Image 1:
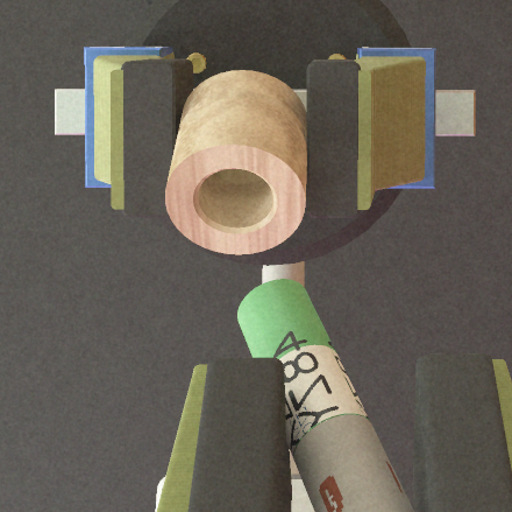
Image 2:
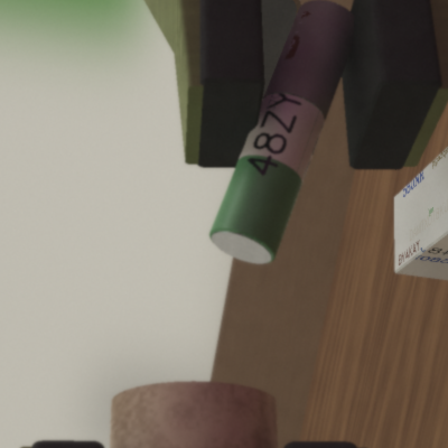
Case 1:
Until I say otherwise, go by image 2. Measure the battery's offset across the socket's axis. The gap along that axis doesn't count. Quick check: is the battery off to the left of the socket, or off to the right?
It's off to the right.
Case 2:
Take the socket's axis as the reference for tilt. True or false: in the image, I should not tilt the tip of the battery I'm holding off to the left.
True
